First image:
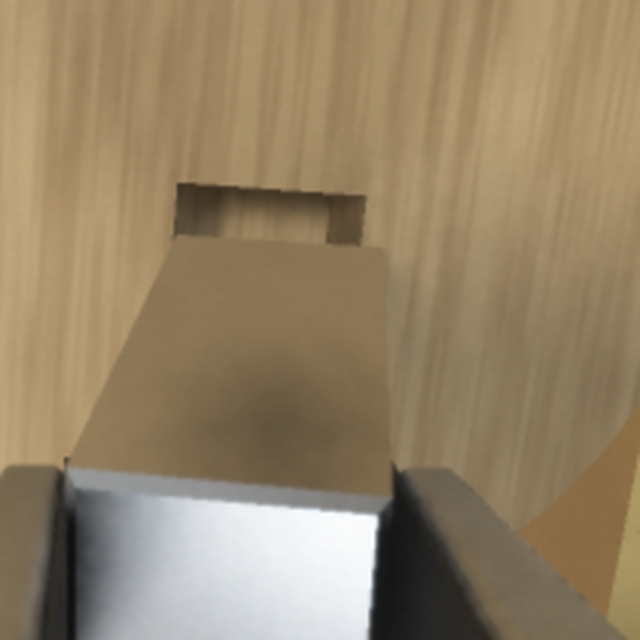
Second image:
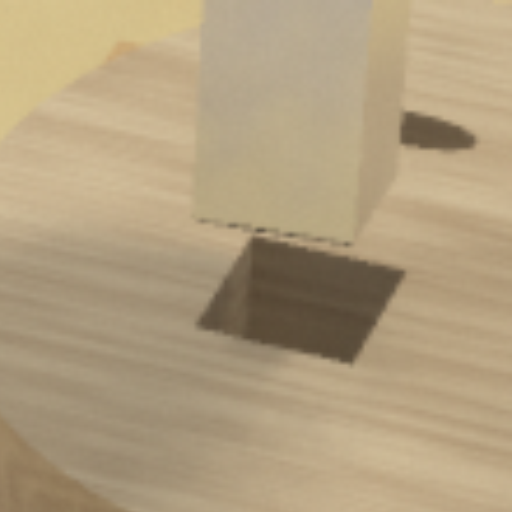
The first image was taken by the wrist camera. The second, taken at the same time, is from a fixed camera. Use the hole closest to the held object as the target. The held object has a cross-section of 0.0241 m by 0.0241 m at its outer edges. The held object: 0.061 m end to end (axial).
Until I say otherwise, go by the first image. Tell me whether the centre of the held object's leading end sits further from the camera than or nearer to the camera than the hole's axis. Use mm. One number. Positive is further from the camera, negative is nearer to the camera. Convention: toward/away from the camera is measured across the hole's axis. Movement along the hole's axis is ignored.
1.7
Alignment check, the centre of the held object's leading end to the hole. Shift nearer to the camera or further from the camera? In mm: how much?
nearer, 1.7 mm
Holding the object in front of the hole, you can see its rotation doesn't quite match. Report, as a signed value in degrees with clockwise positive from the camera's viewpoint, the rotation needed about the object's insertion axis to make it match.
+3 degrees
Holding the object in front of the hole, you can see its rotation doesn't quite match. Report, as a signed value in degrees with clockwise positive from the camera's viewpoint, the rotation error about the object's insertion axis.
-3 degrees
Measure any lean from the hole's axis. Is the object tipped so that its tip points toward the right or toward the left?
Its tip points toward the right.
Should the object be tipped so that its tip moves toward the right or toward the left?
Its tip should move toward the left.
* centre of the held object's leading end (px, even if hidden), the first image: x=275, y=334
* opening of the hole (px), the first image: x=262, y=279
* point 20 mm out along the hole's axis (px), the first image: x=280, y=331
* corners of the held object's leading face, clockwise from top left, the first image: x=186, y=241, x=374, y=253, x=362, y=425, x=182, y=410
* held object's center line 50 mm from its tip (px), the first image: x=233, y=552
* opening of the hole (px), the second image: x=301, y=298
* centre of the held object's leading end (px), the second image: x=294, y=203
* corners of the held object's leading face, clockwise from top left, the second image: x=243, y=162, x=387, y=185, x=348, y=246, x=200, y=222
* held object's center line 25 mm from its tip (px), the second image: x=305, y=37
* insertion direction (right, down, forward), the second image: [0.01, 0.65, 0.76]
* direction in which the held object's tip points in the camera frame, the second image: [-0.01, 0.77, 0.63]
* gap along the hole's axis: 16.1 mm
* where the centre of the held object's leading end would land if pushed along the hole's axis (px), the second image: x=290, y=296
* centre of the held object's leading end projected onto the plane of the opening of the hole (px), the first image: x=261, y=292
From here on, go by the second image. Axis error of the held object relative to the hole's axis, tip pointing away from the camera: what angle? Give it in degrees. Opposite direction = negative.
-10
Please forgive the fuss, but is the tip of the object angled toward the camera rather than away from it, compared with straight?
Yes
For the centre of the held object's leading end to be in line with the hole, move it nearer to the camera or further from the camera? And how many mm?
nearer, 0.5 mm
